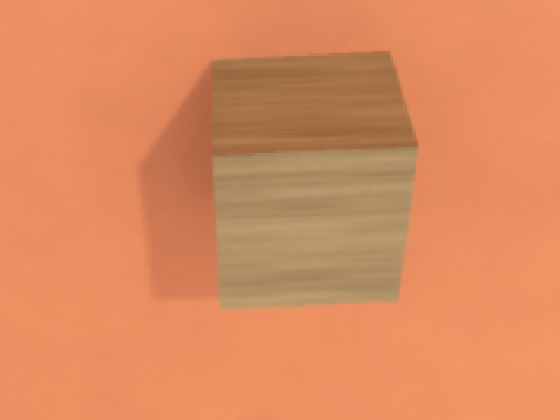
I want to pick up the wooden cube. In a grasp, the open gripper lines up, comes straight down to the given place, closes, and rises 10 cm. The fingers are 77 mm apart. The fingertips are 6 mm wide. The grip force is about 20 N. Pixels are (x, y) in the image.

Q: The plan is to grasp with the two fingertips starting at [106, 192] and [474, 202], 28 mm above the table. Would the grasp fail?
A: No.
